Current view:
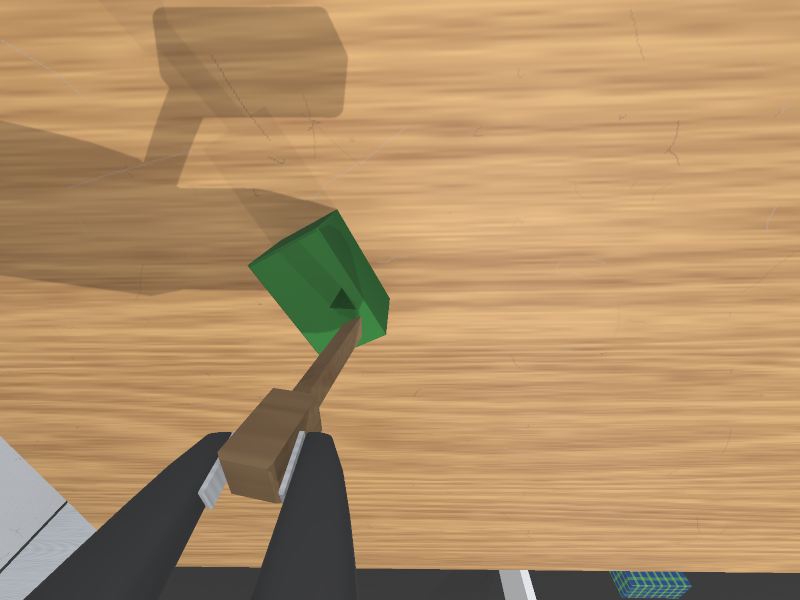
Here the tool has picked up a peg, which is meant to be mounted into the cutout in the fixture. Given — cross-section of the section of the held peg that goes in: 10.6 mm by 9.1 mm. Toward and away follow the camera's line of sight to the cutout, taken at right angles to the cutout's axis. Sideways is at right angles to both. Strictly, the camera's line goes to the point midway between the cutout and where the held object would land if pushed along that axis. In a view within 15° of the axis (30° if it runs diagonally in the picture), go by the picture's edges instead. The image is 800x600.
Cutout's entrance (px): (342, 301)
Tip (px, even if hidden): (356, 324)
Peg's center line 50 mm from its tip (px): (305, 398)
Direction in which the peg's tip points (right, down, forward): [0.19, -0.40, 0.90]
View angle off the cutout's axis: 30.8 deg
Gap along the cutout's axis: 0.33 cm
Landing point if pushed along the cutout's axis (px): (357, 320)

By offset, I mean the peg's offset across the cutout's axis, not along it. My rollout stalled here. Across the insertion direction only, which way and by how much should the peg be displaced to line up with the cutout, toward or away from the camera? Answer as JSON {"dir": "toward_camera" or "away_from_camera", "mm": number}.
{"dir": "toward_camera", "mm": 7.7}

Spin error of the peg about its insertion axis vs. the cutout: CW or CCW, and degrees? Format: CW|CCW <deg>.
CW 26.9

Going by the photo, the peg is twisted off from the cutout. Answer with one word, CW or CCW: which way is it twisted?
CW

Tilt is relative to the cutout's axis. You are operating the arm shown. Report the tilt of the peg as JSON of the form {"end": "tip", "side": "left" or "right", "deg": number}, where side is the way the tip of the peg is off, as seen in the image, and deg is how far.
{"end": "tip", "side": "right", "deg": 10.6}

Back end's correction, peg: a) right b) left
a
